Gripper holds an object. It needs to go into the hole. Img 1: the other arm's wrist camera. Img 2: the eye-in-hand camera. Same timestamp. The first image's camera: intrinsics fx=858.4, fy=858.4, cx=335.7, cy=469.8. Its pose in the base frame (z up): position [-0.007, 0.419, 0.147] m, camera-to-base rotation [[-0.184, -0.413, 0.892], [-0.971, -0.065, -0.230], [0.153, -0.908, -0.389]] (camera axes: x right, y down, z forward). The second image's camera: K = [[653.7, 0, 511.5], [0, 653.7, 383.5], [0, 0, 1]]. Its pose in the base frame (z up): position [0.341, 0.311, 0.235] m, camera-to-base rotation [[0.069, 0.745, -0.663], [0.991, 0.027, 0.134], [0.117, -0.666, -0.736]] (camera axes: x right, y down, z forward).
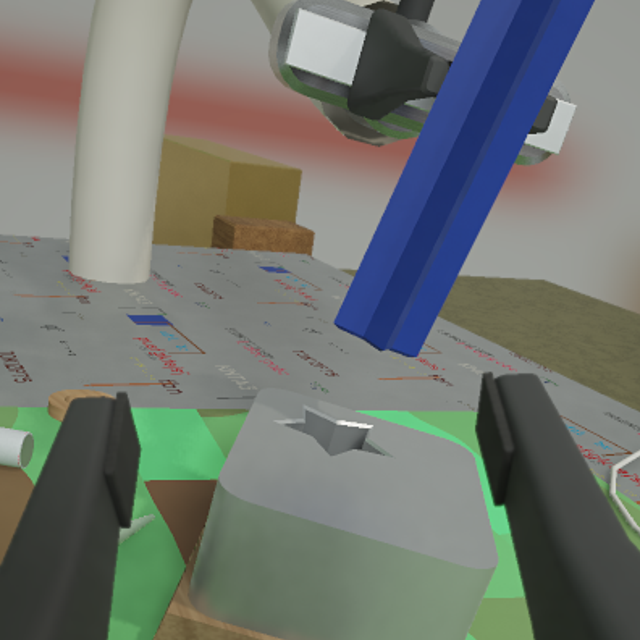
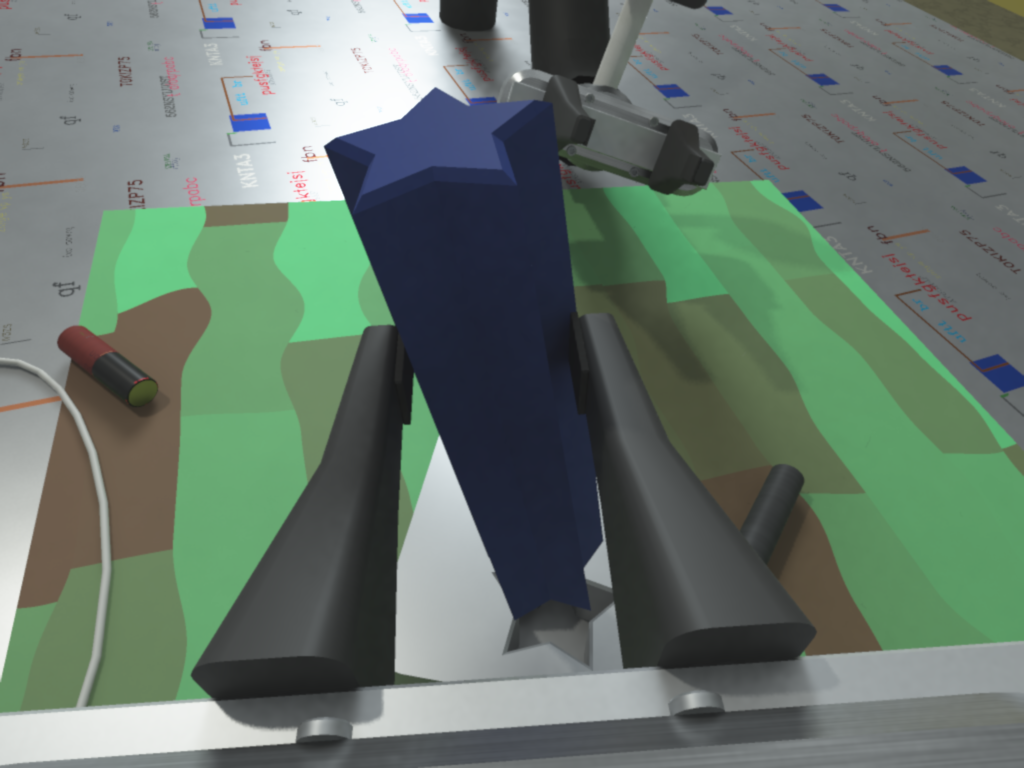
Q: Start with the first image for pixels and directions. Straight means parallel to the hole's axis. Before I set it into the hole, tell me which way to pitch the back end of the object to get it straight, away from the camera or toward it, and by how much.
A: Toward the camera by 4°
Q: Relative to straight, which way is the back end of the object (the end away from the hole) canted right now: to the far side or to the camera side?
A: Far side
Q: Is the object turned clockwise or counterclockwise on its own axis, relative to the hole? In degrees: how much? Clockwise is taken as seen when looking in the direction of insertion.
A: 14 deg counterclockwise
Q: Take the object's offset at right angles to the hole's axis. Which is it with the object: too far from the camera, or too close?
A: Too far from the camera, 6 mm.
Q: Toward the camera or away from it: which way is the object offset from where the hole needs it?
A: Away
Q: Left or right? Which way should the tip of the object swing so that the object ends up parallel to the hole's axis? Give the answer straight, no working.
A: Right
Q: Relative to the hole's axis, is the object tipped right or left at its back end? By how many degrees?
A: 7 deg right
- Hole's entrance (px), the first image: (335, 432)
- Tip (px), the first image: (371, 339)
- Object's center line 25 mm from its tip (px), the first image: (404, 269)
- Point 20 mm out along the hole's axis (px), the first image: (352, 378)
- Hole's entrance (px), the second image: (555, 603)
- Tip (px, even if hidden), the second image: (547, 568)
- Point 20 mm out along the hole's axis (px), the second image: (557, 572)
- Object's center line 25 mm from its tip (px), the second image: (535, 520)
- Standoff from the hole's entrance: 33 mm
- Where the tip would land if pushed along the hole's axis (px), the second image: (545, 621)
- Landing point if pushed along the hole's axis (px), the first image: (342, 428)
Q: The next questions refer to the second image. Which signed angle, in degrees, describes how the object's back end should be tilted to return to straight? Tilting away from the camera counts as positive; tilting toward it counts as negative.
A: +3°
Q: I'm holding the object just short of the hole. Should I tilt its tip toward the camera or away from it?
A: Toward the camera.
